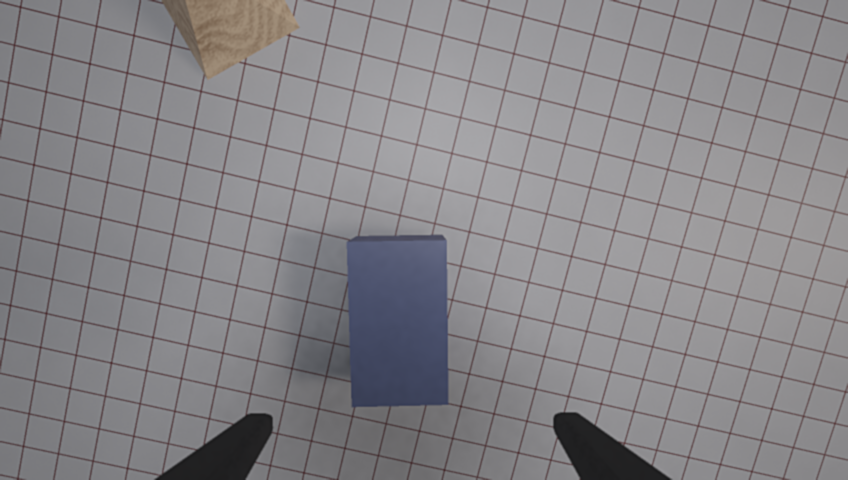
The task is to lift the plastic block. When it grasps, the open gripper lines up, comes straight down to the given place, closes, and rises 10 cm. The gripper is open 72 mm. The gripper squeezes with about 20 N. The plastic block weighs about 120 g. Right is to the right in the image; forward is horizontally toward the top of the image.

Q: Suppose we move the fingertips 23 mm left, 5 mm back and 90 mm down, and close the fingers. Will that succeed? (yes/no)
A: no

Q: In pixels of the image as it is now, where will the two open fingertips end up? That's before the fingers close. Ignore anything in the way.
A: (285, 335) and (442, 335)
